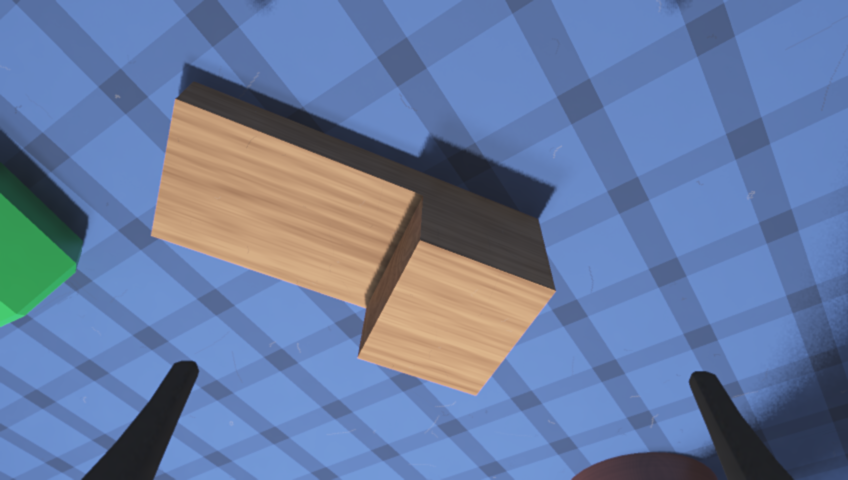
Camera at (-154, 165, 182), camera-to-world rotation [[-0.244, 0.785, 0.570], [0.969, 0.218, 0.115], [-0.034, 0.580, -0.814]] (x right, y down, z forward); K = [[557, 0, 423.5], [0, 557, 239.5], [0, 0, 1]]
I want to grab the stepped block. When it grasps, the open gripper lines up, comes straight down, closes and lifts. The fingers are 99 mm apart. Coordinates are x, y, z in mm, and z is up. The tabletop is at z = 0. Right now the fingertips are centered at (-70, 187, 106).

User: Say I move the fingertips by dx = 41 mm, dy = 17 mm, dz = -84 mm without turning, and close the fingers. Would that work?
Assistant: Yes.

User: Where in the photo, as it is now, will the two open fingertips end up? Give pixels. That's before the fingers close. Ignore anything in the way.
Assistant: (325, 274) and (594, 279)
